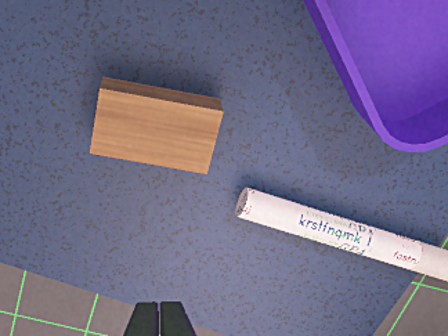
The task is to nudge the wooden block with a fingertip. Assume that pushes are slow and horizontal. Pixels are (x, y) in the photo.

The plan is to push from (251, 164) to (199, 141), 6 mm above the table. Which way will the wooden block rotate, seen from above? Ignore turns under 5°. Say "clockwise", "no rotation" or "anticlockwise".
no rotation
